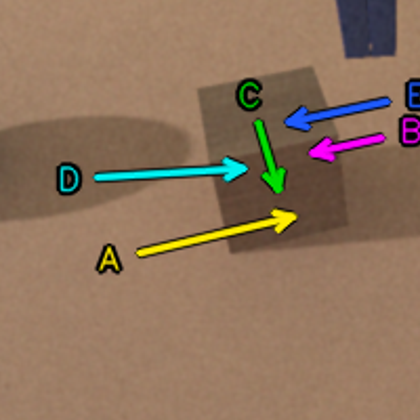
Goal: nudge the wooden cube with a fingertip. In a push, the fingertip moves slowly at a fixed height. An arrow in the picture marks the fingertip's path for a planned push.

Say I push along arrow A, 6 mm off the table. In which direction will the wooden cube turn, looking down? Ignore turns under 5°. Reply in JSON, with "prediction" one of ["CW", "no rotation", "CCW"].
{"prediction": "CCW"}
